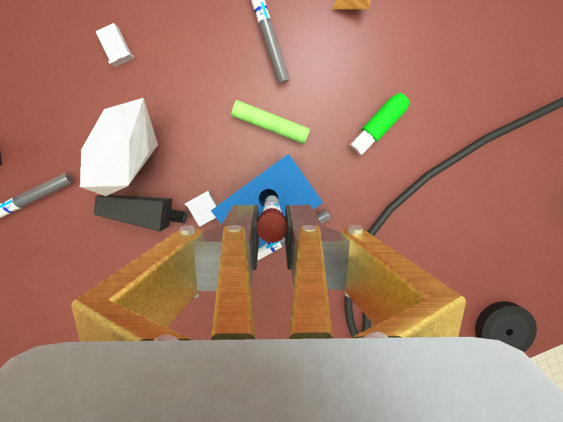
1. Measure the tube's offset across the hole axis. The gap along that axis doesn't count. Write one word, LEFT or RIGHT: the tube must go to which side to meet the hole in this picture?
LEFT
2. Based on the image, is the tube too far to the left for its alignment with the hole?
No
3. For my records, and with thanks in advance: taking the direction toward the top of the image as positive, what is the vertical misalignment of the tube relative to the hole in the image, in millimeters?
-1.8 mm
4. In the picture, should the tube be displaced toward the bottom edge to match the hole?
No
